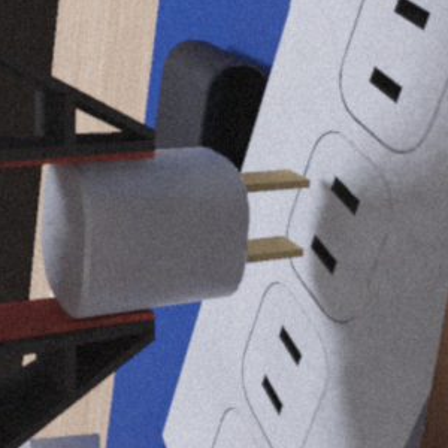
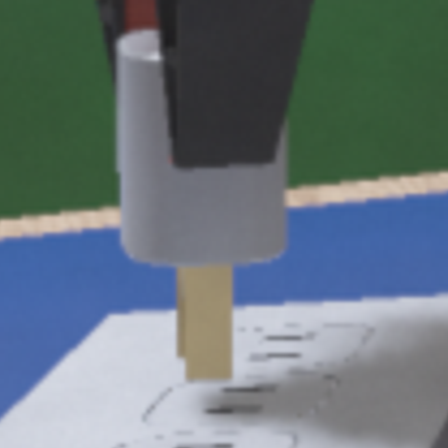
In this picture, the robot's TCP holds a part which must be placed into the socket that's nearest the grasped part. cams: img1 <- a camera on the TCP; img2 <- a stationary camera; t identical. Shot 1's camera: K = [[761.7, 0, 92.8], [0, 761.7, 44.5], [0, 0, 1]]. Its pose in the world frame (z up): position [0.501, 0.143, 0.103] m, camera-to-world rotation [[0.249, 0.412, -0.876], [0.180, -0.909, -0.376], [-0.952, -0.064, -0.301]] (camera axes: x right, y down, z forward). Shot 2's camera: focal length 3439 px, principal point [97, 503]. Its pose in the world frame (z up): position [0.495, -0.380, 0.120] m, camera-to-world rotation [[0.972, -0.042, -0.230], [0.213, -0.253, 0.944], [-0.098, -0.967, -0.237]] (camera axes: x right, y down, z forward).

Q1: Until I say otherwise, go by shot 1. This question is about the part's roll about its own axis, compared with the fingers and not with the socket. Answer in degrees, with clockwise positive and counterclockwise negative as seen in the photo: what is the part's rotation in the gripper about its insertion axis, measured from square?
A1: +8°

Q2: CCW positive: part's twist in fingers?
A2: -8°

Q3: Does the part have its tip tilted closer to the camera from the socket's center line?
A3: No

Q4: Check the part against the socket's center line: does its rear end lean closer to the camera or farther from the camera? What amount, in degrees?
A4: 3° closer

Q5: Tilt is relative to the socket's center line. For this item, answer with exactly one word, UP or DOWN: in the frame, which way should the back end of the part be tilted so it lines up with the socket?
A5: UP

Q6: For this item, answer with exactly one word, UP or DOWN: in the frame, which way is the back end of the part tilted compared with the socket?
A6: DOWN

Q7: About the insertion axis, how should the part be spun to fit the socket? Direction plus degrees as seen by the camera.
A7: CW 16°

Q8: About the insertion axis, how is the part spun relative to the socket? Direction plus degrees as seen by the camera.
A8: CCW 16°

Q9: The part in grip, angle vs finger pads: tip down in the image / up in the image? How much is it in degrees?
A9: 0°

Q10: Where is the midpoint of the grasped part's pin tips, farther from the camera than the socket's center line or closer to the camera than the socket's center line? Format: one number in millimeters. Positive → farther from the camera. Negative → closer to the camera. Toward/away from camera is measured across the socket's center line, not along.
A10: +4.1

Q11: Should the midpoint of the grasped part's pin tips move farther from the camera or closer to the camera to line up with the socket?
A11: Closer
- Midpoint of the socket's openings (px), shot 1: [333, 225]
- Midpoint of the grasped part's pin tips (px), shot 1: [297, 212]
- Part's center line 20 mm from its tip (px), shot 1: [199, 221]
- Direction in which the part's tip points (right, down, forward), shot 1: [0.93, 0.00, 0.37]
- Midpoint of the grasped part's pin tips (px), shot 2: [204, 369]
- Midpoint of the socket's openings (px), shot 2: [241, 399]
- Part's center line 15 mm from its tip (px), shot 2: [203, 261]
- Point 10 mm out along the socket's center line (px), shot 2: [234, 327]
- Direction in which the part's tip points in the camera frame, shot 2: [0.02, 0.96, 0.28]
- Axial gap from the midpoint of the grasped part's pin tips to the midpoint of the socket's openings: 4.6 mm
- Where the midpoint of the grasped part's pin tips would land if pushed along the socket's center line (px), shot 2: [207, 402]
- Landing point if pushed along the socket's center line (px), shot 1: [319, 212]

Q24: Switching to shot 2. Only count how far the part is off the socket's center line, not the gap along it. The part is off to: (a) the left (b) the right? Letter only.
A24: a

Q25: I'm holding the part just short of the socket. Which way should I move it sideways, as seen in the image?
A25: Right.
